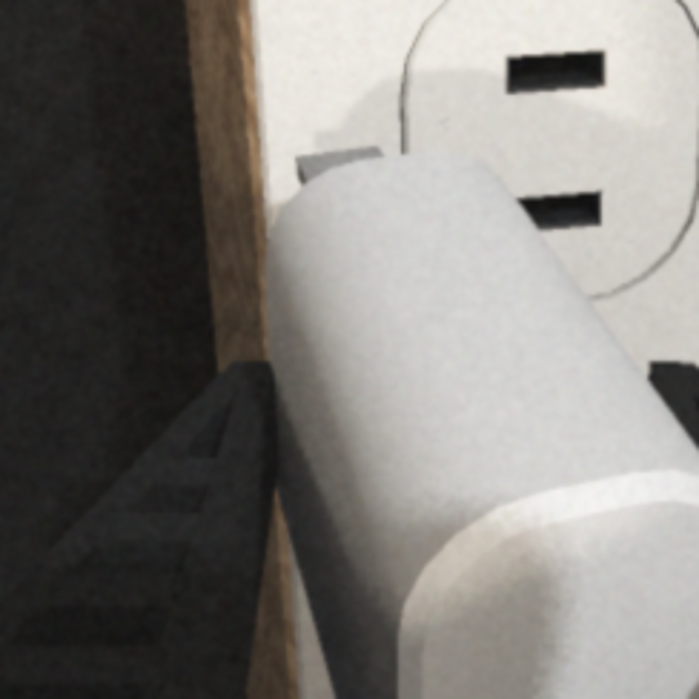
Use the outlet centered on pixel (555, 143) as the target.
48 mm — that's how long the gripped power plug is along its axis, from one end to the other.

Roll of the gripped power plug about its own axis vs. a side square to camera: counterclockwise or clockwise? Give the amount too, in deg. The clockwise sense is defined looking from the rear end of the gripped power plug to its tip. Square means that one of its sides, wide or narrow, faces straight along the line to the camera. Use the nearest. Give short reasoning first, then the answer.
Across its tip, its midline runs from (297, 237) to (377, 225)
Square to the camera, that would run from (300, 249) to (374, 213)
So it's rolled about 20° clockwise
Final answer: clockwise, 20 degrees
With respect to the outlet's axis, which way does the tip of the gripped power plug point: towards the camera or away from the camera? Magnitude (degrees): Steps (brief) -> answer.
If it were straight, the gripped power plug would be seen about 30° from end-on
It's seen about 33° from end-on
Its rear end leans 33 - 30 = 3° away from the camera, so its tip points towards the camera
Final answer: towards, 3 degrees
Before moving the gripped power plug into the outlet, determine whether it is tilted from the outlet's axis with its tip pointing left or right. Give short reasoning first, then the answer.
Tip at (337, 231)
30 mm back along its center line: (455, 488)
If it were straight, that would be at (370, 494)
The difference has a component of 82.6 px right
At about 17.63 px/mm, that's 82.6 / 17.63 = 4.7 mm
Its rear end leans asin(4.7 / 30) = 9° that way, so its tip points left
Final answer: left
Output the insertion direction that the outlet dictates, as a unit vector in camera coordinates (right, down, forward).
[-0.14, -0.35, 0.93]
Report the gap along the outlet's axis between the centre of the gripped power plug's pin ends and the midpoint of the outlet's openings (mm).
5.7 mm
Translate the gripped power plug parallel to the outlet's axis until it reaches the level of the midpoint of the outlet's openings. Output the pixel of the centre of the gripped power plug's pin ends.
(333, 196)
